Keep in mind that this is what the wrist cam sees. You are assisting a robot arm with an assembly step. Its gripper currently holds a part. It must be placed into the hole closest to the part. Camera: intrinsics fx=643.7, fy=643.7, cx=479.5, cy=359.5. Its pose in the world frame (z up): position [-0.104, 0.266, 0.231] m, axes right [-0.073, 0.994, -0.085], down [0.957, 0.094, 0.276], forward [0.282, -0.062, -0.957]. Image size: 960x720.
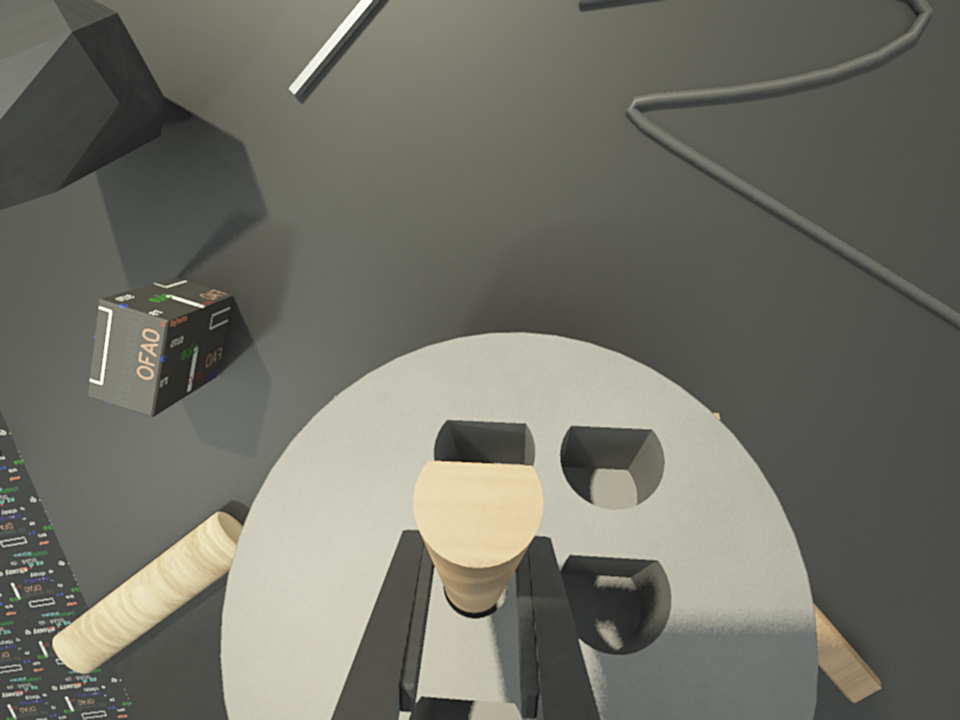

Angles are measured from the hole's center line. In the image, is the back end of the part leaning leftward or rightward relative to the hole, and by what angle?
Rightward, 3.8°

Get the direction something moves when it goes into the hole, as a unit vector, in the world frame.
[0.65, 0.04, -0.76]

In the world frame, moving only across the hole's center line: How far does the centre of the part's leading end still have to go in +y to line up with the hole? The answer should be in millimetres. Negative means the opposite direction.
0.0

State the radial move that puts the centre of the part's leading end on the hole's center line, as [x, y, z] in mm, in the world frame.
[0.4, 0.0, 0.3]

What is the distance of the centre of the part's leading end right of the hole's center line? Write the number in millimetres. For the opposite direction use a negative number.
0.0

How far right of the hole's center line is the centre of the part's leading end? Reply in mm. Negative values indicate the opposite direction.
0.0

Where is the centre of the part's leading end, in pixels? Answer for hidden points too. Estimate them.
(474, 579)

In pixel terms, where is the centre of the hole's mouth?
(475, 583)

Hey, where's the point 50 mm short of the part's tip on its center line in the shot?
(475, 550)

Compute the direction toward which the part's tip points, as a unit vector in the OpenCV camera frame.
[-0.01, 0.41, 0.91]

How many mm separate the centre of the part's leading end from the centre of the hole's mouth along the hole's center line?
Unclear from nearly end-on: probably 0 to 16 mm. A side view would settle it.

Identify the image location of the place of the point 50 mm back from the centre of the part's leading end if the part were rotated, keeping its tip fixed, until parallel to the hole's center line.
(455, 550)

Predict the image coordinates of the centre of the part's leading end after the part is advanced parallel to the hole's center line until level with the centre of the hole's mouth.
(475, 581)

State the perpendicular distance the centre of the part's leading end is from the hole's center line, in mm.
0.5 mm
